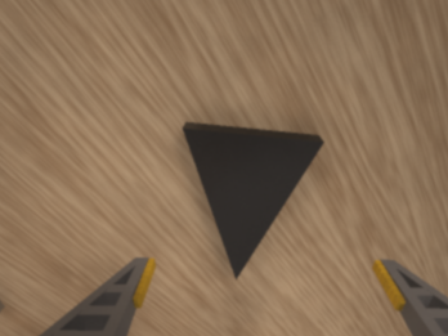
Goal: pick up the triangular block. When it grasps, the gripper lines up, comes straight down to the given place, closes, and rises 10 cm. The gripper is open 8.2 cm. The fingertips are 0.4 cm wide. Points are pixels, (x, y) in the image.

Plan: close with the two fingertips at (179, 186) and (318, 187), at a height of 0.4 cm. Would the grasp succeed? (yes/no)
yes
